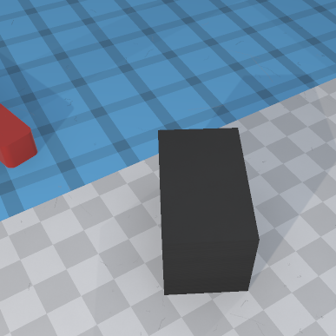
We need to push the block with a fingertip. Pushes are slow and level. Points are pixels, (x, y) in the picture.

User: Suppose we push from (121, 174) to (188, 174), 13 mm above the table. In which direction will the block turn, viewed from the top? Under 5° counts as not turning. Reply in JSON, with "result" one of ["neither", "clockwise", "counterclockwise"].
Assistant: {"result": "clockwise"}
